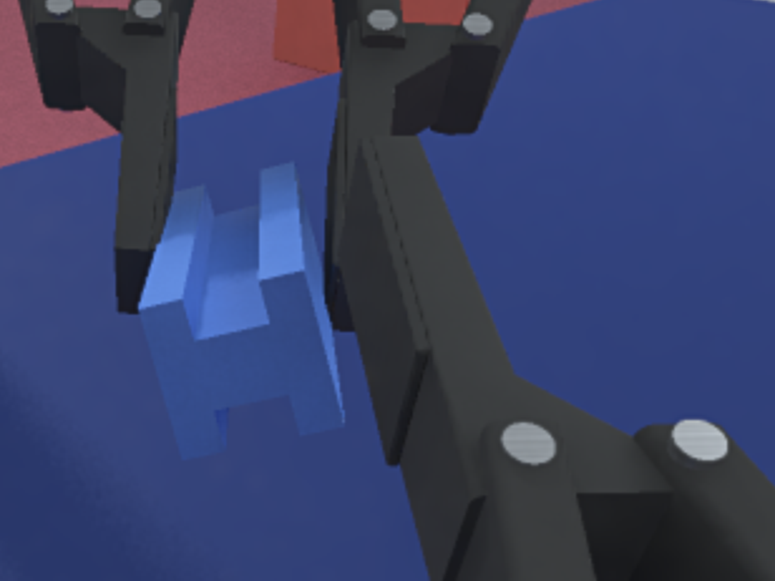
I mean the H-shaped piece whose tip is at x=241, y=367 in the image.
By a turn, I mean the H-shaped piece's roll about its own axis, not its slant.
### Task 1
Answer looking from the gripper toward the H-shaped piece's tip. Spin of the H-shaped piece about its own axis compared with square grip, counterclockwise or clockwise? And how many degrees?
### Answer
Clockwise, 19°

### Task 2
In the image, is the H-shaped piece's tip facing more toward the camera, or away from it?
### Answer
Toward

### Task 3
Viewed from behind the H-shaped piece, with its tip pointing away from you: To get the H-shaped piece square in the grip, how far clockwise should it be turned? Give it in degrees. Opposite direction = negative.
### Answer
-19

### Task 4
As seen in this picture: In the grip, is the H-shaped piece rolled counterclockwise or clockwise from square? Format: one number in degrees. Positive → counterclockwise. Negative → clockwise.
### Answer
19
